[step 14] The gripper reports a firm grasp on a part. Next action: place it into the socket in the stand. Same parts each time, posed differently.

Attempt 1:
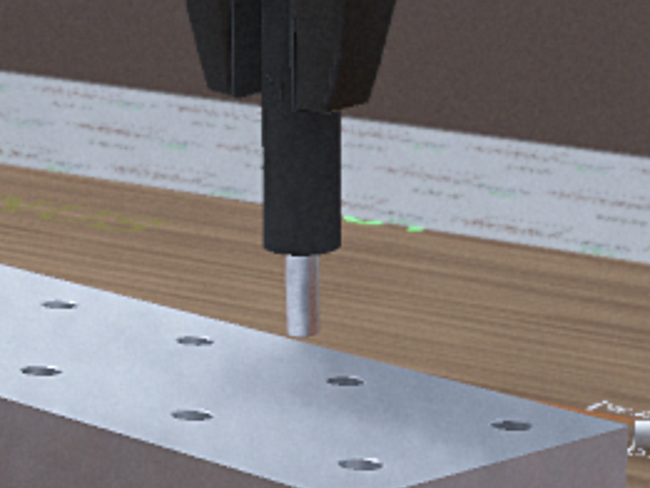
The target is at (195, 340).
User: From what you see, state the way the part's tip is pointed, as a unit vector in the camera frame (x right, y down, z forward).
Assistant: [0.00, 0.99, 0.12]

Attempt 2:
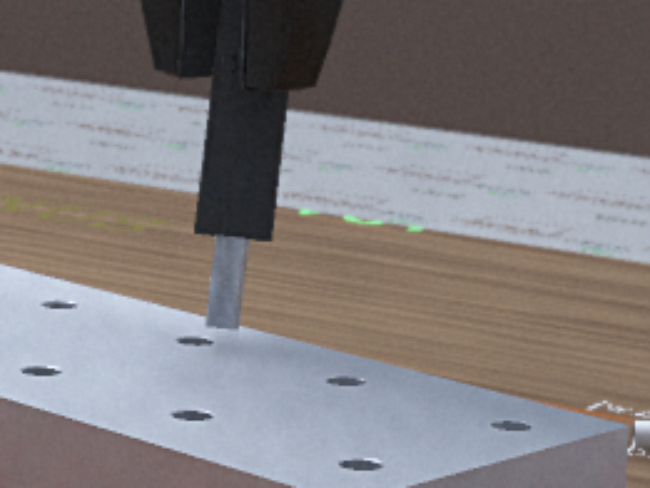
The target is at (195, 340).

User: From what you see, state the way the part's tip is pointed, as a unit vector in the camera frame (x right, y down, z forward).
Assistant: [-0.11, 0.98, -0.19]

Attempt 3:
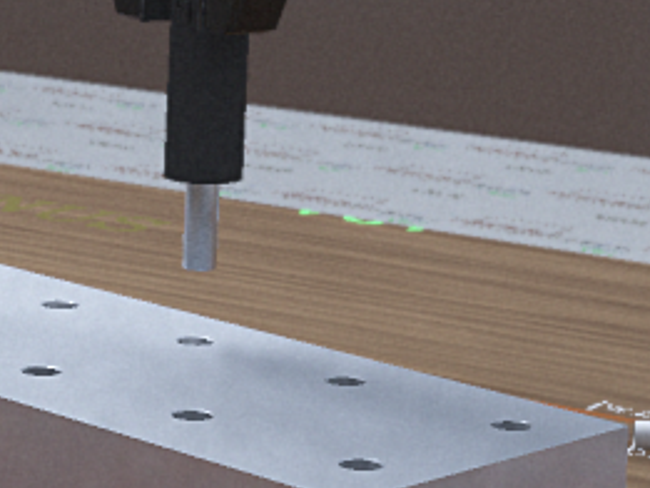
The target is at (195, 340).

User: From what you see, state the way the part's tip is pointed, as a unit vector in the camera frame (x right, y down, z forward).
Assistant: [-0.05, 1.00, 0.03]

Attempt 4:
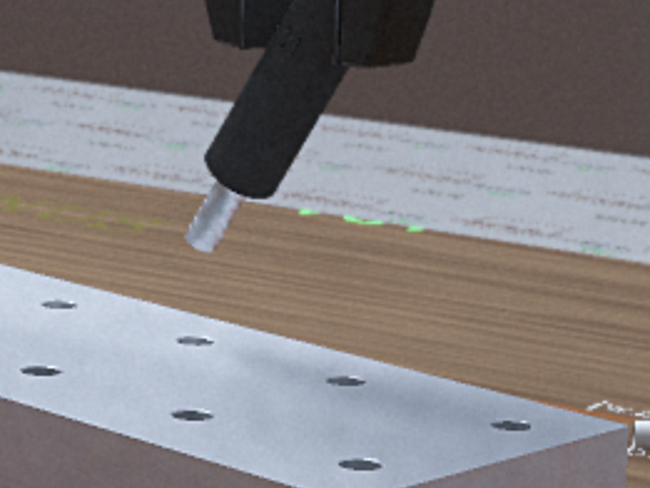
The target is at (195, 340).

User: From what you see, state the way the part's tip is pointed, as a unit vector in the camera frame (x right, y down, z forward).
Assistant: [-0.46, 0.80, 0.37]

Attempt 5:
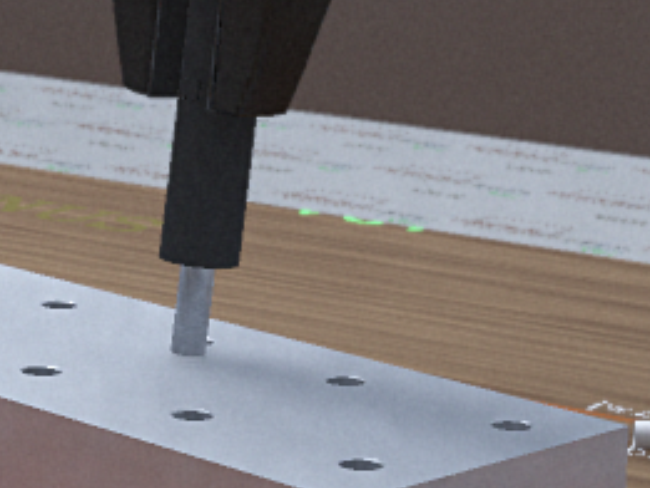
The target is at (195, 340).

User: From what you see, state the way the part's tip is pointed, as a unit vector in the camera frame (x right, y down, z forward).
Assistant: [-0.12, 0.99, 0.00]

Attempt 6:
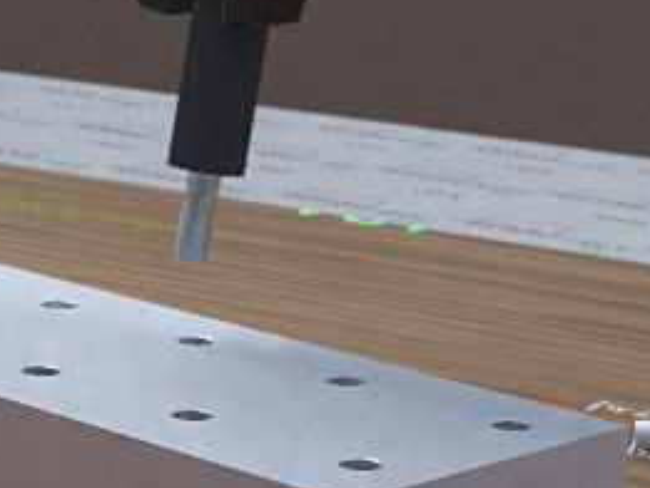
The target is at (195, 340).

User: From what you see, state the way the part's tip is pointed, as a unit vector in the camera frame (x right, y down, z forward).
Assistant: [-0.16, 0.99, -0.04]

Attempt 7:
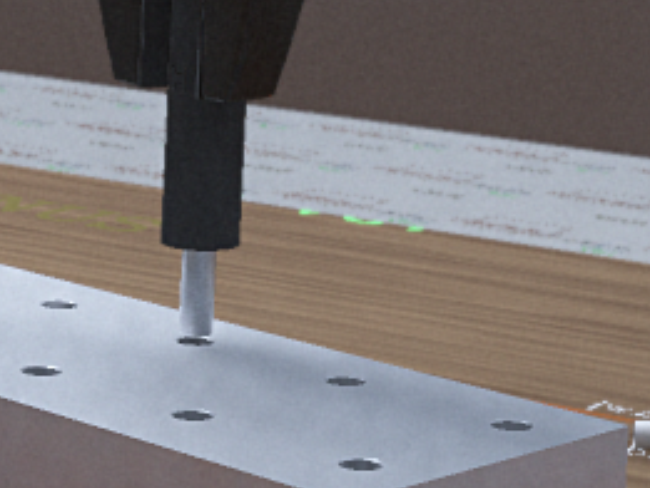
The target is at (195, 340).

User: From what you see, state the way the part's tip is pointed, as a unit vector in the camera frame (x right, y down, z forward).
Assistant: [-0.05, 1.00, 0.03]

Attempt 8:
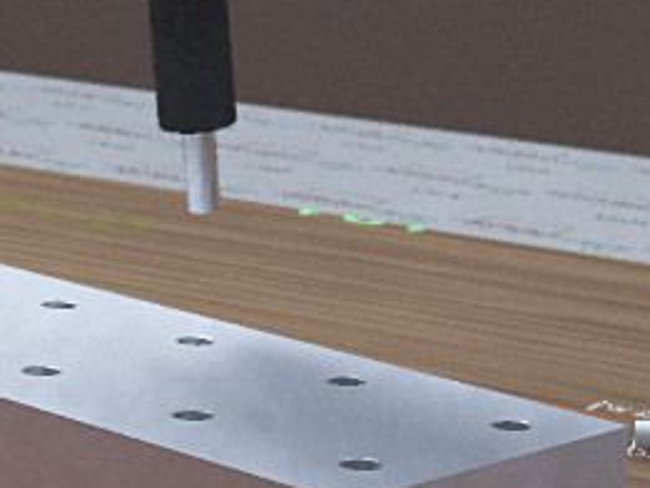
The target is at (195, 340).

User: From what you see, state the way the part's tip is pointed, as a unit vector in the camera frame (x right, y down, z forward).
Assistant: [0.06, 0.98, 0.18]
